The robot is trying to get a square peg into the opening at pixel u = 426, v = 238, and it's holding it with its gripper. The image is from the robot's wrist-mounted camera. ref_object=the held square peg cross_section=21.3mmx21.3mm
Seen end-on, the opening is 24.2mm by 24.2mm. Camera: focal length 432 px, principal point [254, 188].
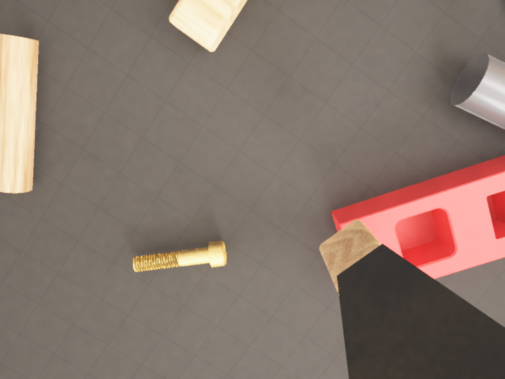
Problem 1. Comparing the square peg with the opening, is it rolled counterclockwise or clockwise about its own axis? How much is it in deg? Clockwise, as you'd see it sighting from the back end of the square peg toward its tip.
counterclockwise, 19 degrees

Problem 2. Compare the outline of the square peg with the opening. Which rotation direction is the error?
Counterclockwise

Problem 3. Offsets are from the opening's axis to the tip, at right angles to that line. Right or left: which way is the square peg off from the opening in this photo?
It's off to the left.
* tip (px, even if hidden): [351, 250]
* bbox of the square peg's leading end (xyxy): [320, 220, 383, 279]
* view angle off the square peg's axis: 23 degrees
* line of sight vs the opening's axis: 28 degrees
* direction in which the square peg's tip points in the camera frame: [0.00, -0.21, 0.98]
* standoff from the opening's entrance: 16.5 mm
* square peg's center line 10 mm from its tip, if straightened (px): [357, 259]
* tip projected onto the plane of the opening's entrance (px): [343, 237]
